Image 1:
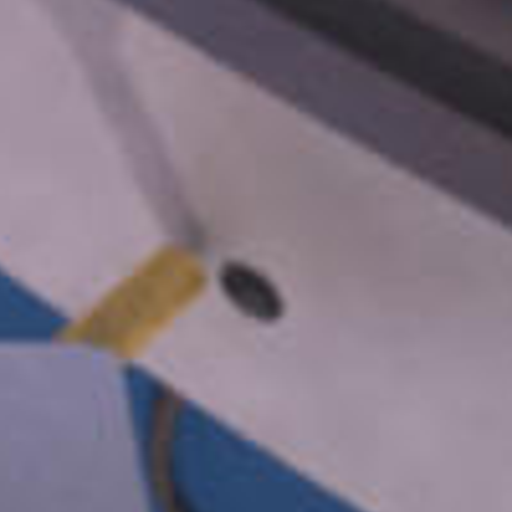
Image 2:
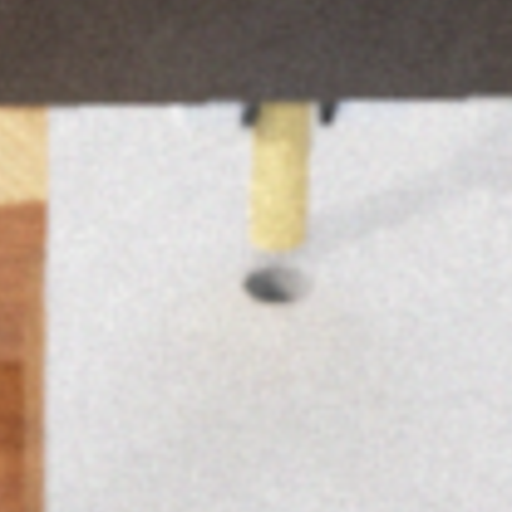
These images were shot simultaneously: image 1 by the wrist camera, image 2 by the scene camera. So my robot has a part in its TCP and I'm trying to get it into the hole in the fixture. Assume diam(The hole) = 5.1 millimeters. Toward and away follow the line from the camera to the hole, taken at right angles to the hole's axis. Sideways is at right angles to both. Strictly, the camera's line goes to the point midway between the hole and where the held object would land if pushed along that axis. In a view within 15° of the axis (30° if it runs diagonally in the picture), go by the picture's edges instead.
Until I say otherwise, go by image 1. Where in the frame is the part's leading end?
(181, 269)
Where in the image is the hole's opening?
(250, 292)
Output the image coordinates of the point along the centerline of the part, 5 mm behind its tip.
(131, 315)
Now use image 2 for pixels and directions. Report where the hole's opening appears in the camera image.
(278, 285)
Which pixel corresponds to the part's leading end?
(277, 235)
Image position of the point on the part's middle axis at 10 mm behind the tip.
(282, 117)
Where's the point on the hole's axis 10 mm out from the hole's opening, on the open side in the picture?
(283, 167)
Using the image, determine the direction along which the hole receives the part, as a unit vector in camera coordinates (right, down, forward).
[0.07, 0.80, 0.59]
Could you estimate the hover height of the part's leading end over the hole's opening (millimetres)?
1.4
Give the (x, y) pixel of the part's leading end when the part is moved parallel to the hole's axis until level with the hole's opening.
(277, 251)
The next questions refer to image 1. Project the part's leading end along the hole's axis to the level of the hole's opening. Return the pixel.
(195, 257)
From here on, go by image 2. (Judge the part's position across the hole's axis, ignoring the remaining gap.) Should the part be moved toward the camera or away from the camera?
toward the camera
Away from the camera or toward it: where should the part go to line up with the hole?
Toward it
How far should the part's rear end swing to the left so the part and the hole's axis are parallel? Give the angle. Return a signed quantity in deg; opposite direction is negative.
0
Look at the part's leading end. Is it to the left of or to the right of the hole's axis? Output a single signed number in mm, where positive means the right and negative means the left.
-0.2
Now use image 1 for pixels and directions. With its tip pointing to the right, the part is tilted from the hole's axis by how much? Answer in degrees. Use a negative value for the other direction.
0
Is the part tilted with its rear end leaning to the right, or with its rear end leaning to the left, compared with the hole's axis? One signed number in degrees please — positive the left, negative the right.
0
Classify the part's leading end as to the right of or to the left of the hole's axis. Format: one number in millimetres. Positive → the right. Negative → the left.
-4.2
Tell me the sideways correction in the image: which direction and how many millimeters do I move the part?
Right, 4.2 mm
